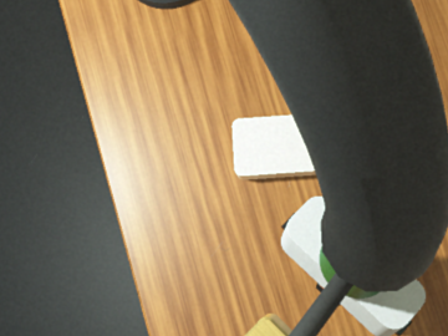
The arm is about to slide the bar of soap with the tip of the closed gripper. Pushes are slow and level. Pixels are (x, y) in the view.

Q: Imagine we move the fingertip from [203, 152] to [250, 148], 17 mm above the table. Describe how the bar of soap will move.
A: It slides along with almost no turn.
